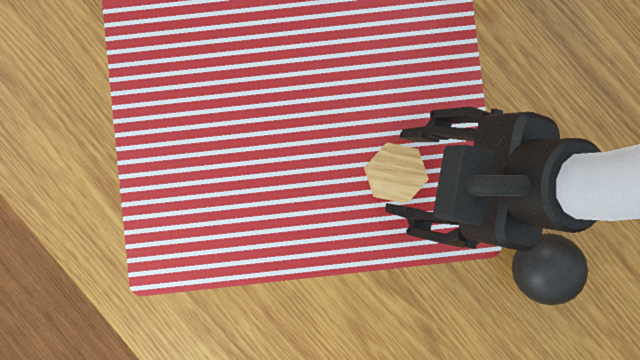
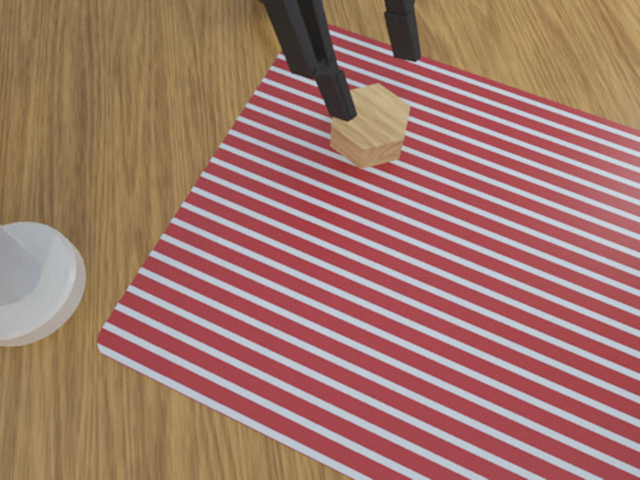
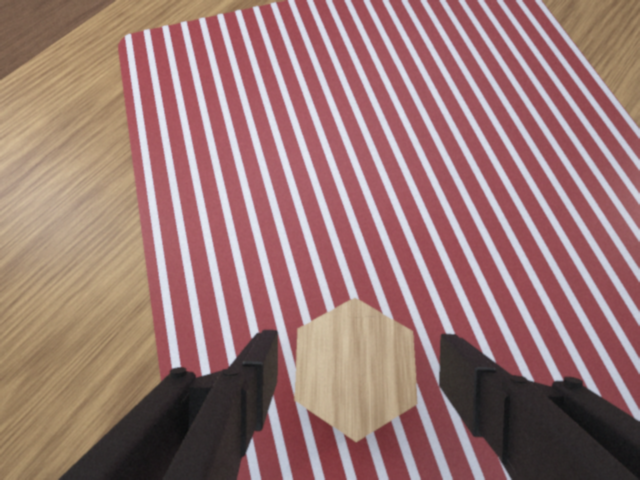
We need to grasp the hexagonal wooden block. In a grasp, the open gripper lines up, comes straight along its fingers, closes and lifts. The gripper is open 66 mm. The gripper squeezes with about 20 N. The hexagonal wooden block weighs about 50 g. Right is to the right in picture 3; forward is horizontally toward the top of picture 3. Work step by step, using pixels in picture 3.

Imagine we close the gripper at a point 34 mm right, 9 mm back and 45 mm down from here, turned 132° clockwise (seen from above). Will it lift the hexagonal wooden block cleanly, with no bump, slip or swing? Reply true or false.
Open fingertips: [376, 437] and [457, 336]
Their height above the table: 18 mm
Way in: a finger hits the hexagonal wooden block at [344, 421].
Answer: false
